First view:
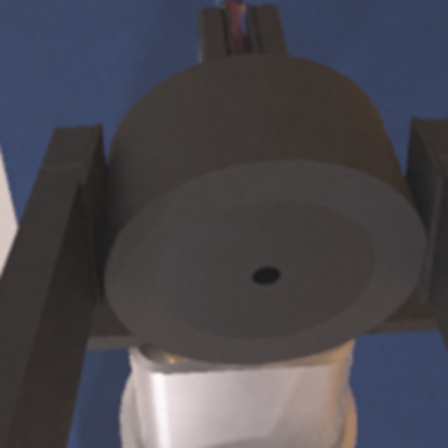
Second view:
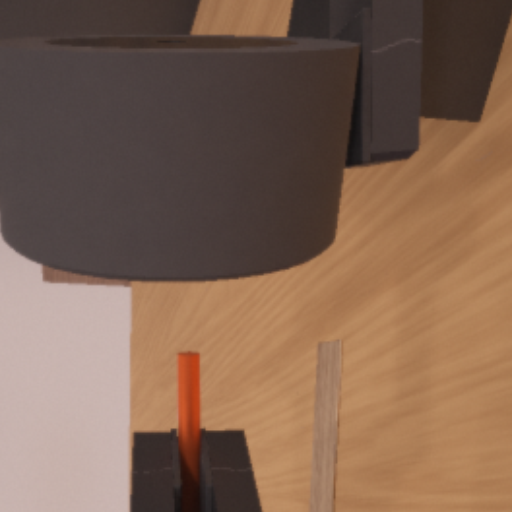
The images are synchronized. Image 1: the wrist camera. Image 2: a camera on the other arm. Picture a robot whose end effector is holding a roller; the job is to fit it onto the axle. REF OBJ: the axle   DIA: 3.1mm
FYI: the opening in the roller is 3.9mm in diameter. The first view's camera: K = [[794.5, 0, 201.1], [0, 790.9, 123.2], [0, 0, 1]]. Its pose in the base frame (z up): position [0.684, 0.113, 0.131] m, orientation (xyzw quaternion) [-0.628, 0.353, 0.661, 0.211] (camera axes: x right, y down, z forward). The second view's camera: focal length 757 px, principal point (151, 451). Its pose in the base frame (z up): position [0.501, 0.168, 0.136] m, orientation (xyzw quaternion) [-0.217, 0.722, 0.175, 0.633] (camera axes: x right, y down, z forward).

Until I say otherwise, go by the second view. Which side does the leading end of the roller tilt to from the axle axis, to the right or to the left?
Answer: left
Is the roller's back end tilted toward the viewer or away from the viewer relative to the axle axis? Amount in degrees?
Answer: toward, 13 deg
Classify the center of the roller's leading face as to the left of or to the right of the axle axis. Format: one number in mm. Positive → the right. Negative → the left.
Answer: -2.6
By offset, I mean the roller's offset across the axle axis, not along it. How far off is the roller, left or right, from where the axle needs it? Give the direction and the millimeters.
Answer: 2.6 mm left
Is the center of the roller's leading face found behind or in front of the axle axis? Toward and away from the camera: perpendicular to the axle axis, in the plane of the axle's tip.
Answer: in front
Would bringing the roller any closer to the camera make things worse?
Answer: Yes
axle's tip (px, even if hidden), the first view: (253, 109)
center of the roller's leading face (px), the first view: (247, 162)
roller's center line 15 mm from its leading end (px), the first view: (259, 238)
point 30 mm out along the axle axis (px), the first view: (275, 211)
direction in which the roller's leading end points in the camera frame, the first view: [-0.08, -0.66, 0.75]
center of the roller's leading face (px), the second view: (167, 232)
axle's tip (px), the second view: (188, 353)
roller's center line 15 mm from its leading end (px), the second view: (169, 104)
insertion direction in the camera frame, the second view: [0.02, 0.95, 0.31]
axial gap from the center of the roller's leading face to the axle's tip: 15.9 mm
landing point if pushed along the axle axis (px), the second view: (169, 355)
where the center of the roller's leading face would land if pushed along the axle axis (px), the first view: (238, 114)
